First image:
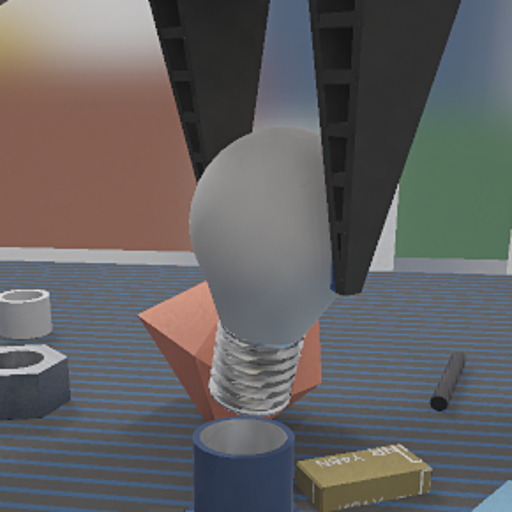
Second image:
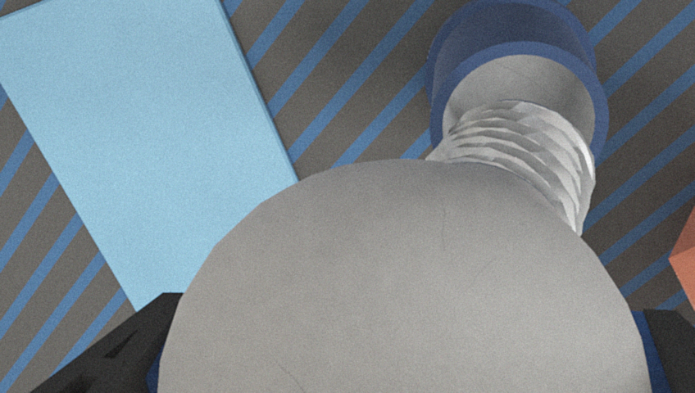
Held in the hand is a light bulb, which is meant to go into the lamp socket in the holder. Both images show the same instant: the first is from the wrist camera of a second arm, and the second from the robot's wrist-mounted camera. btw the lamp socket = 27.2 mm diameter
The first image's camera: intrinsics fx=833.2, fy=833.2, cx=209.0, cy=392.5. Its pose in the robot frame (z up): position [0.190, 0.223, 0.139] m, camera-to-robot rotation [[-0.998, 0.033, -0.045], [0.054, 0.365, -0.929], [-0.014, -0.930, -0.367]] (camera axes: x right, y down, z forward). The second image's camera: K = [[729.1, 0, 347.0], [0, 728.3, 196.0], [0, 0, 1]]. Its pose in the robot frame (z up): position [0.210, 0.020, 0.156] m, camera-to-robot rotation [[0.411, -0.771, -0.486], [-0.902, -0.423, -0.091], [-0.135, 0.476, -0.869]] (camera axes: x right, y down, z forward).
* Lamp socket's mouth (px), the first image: (243, 436)
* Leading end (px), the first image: (249, 393)
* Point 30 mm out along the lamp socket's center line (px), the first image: (243, 345)
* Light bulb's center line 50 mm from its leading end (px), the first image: (277, 245)
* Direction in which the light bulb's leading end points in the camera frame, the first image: [-0.13, 0.81, 0.57]
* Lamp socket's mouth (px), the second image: (517, 126)
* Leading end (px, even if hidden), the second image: (515, 168)
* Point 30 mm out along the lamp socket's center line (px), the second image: (531, 206)
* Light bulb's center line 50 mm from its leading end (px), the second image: (418, 356)
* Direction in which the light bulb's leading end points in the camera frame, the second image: [0.40, -0.45, 0.80]
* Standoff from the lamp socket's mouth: 14.5 mm
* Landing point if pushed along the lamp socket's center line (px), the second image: (510, 133)
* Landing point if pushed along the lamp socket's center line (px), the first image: (248, 436)

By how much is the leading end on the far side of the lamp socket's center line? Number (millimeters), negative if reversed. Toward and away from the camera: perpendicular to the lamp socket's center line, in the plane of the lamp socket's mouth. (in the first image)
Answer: -0.2

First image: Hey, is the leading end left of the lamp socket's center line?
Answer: No

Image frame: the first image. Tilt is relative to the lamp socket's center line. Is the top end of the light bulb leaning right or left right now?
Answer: Right

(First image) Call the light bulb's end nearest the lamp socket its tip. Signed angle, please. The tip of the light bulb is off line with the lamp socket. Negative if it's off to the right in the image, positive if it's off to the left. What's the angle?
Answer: 9°

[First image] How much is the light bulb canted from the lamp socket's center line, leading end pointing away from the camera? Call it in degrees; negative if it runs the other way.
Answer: 13
